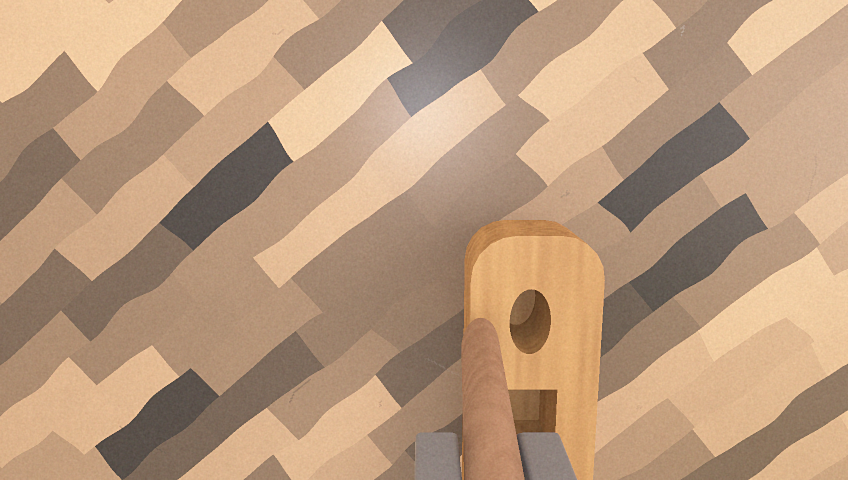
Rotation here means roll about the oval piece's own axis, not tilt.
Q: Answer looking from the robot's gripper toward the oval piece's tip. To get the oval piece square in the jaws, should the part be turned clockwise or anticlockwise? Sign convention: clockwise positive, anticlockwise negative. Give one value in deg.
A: 0

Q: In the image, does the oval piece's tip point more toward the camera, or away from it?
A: away
